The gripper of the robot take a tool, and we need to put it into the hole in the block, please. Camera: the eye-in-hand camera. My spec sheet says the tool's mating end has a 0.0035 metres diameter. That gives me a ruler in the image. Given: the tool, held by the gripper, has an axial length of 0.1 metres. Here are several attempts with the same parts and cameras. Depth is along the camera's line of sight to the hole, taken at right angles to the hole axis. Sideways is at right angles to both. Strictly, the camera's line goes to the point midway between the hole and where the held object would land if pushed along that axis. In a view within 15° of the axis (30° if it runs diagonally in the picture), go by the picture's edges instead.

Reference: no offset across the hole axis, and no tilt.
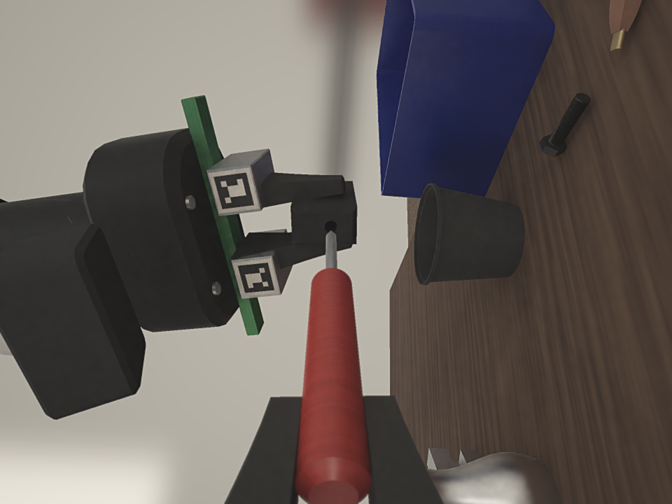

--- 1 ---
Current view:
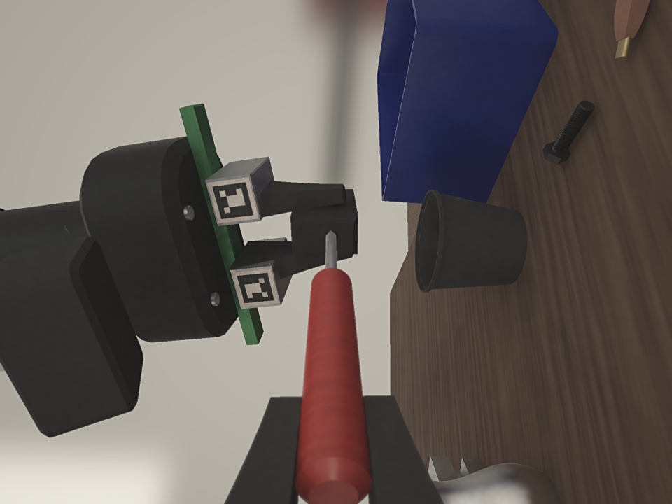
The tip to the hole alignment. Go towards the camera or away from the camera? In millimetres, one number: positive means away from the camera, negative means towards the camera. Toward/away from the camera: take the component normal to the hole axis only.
2.5
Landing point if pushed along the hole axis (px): (331, 230)

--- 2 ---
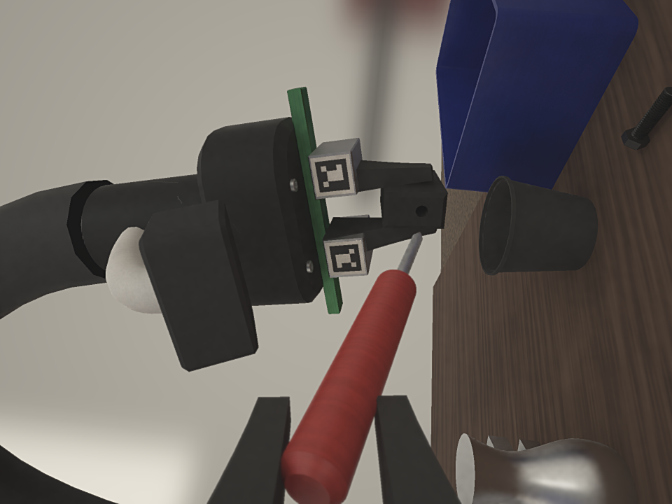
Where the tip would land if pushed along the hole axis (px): (413, 212)

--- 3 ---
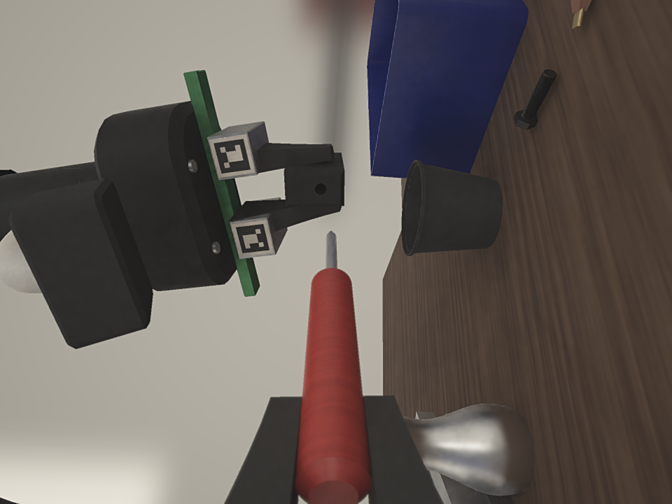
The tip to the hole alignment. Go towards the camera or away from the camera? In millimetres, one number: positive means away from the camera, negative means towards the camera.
-8.0
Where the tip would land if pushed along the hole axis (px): (330, 208)

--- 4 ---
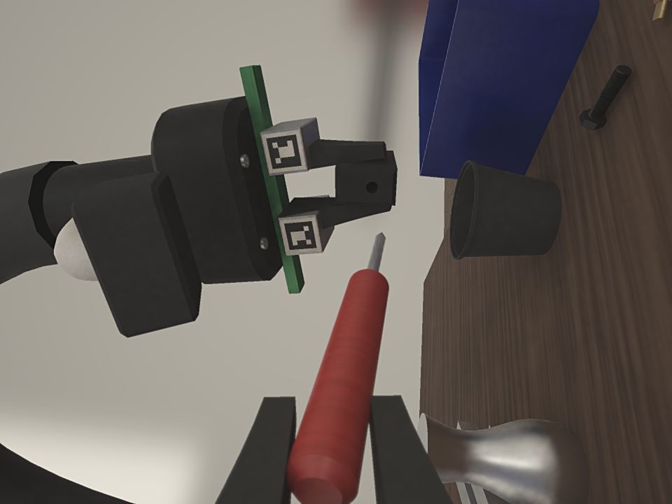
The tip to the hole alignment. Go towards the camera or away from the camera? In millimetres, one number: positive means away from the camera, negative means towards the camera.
-10.1
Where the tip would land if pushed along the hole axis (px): (380, 212)

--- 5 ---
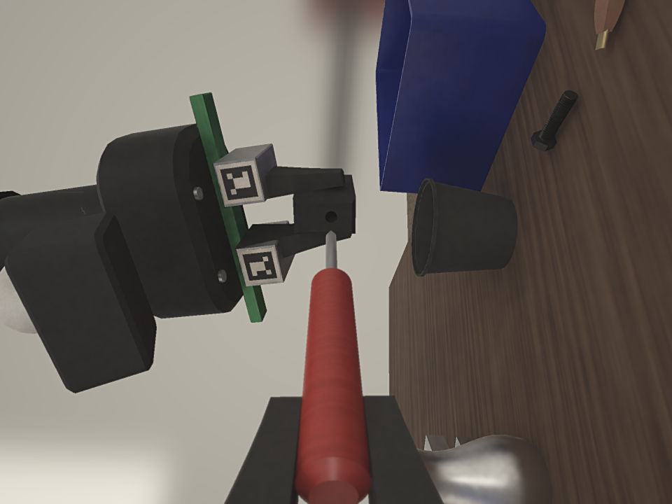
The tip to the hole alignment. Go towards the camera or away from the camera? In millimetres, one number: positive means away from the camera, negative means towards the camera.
-0.3
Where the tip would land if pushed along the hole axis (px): (331, 217)
